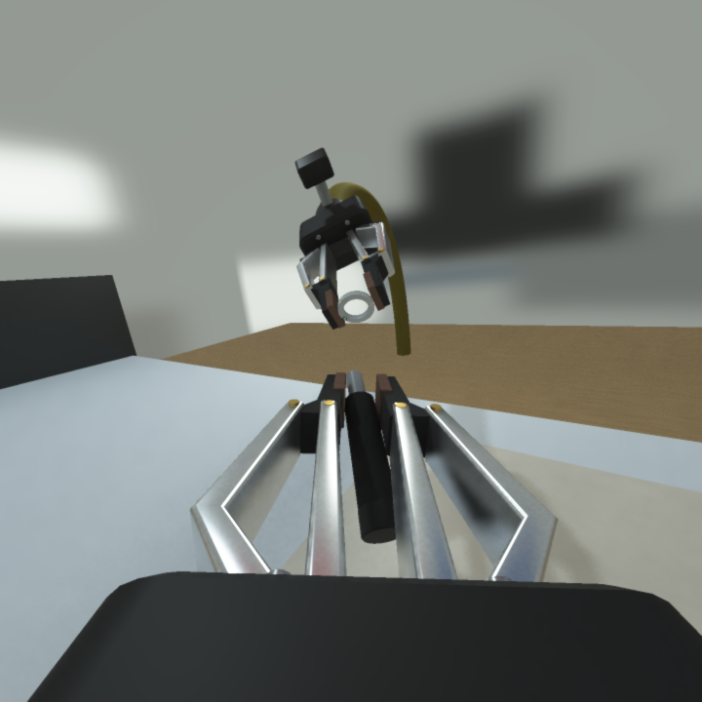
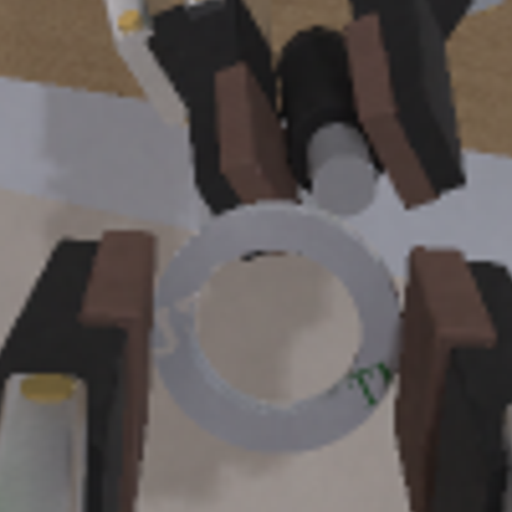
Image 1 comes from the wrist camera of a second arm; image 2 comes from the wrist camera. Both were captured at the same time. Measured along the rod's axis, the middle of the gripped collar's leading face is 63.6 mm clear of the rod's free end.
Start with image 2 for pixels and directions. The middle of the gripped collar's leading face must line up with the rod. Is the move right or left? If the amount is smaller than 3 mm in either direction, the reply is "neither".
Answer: Right
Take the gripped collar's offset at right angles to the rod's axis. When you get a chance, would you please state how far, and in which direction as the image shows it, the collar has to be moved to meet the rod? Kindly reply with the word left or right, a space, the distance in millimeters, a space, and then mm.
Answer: right 11.1 mm
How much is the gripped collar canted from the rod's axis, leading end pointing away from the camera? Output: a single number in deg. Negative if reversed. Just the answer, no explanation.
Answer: 6
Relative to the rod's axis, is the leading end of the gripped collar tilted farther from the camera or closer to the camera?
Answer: Farther
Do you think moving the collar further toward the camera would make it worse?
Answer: Yes
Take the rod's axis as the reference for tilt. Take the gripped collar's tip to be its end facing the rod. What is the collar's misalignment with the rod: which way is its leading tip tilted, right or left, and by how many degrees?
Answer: Right, 6 degrees
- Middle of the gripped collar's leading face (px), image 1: [356, 309]
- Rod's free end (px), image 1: [354, 376]
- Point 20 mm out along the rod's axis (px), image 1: [350, 354]
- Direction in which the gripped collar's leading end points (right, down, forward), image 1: [0.04, 0.74, -0.67]
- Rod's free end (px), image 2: [345, 186]
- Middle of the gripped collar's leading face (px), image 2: [278, 321]
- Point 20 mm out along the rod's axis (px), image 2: [354, 226]
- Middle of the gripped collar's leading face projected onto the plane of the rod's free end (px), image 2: [269, 168]
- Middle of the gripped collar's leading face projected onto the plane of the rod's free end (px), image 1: [370, 366]
